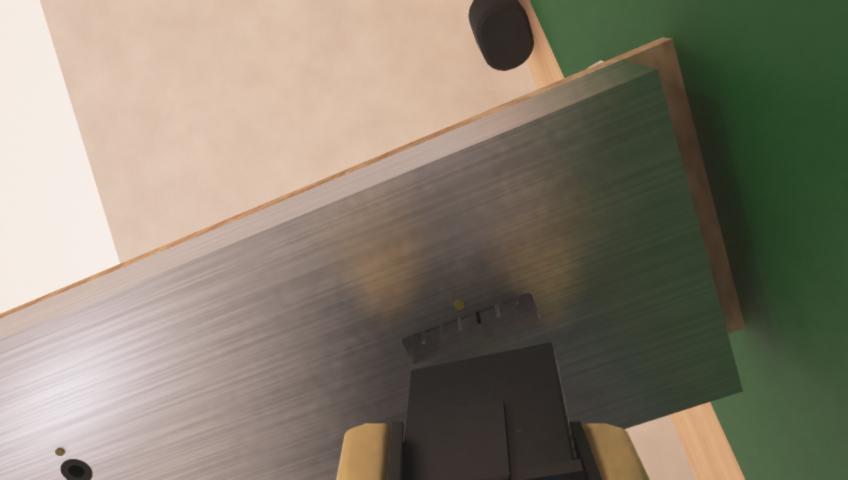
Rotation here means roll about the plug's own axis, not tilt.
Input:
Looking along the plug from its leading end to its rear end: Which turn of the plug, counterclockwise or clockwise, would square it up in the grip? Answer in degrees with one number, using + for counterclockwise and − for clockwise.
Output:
18
